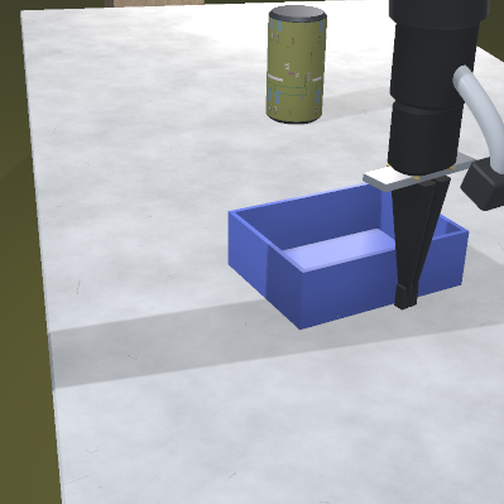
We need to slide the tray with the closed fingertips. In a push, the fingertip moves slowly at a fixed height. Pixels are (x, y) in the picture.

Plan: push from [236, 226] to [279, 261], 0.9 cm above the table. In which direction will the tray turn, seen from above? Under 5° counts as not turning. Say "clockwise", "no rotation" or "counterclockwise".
counterclockwise
